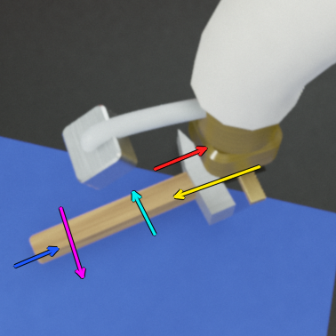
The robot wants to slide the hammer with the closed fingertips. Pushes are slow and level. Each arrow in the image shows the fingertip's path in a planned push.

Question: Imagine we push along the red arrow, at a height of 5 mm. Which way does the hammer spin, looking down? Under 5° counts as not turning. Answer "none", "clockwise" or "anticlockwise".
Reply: clockwise
